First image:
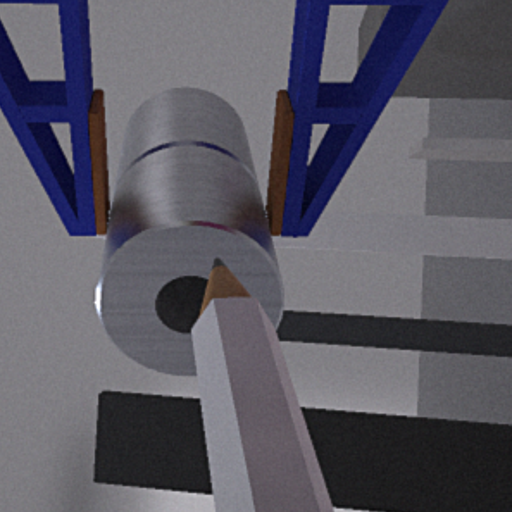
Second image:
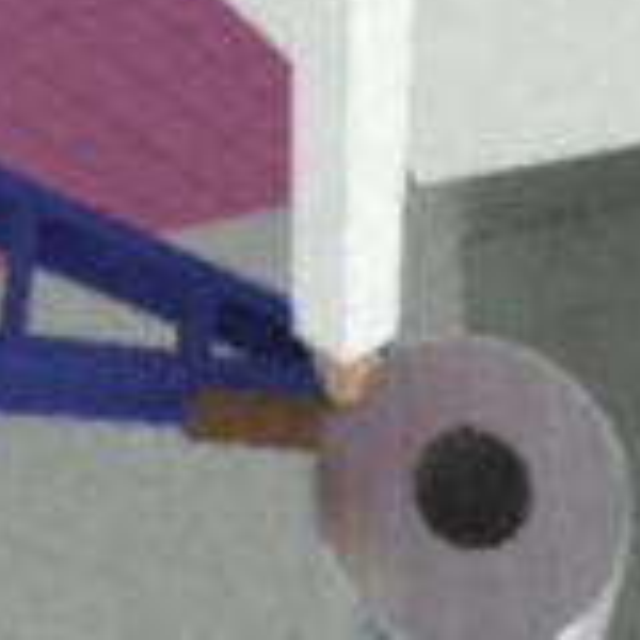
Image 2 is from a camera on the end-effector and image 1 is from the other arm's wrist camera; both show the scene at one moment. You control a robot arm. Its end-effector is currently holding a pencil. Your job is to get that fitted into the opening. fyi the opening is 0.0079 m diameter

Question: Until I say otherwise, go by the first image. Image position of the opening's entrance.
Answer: [190, 305]
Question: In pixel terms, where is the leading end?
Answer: [217, 260]
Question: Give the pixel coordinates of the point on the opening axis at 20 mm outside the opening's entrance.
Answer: [194, 439]
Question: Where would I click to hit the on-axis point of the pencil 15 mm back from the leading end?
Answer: [237, 350]
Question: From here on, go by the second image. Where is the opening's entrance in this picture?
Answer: [472, 487]
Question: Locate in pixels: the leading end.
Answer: [342, 410]
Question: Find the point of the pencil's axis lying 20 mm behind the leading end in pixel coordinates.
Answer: [346, 231]
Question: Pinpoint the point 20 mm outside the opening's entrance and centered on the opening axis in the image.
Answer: [504, 334]
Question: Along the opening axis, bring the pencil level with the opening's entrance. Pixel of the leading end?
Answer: [338, 445]
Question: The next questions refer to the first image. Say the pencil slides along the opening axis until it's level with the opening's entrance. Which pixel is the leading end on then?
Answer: [214, 237]
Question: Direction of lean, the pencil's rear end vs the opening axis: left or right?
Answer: right
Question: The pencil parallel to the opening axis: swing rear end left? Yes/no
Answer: yes
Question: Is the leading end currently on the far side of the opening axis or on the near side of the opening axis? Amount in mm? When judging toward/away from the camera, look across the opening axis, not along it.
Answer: near side, 9 mm
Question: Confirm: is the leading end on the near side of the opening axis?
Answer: yes
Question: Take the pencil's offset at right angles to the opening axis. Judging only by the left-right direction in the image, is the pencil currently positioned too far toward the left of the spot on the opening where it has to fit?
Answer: No
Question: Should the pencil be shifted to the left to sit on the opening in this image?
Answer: Yes
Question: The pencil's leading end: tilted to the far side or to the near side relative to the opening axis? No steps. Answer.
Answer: far side
